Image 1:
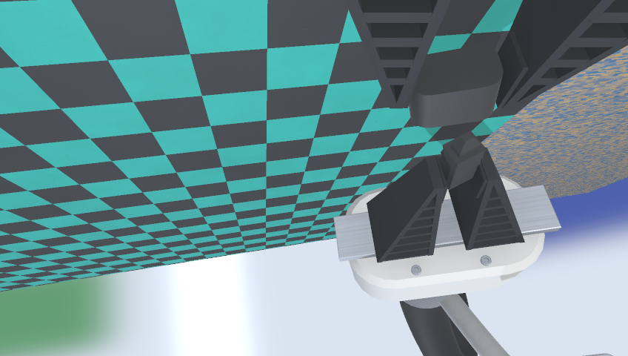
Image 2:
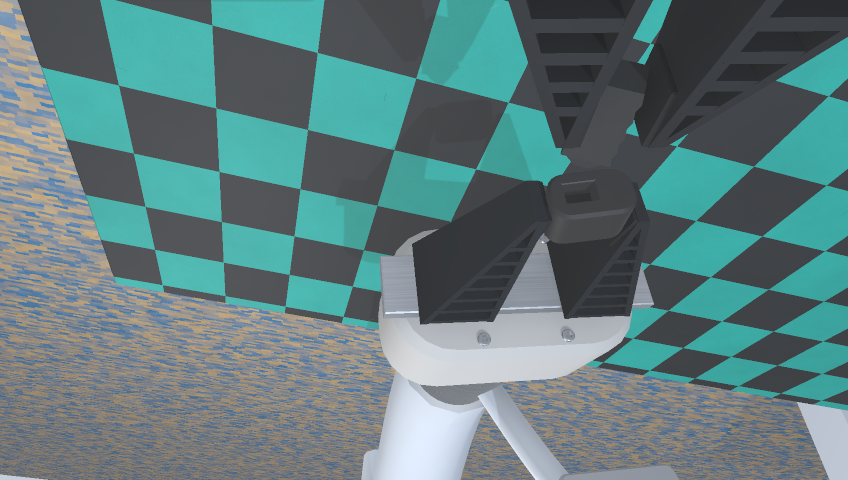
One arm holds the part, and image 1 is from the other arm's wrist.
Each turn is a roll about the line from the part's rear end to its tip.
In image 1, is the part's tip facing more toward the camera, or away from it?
Toward
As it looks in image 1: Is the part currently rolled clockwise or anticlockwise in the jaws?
Anticlockwise
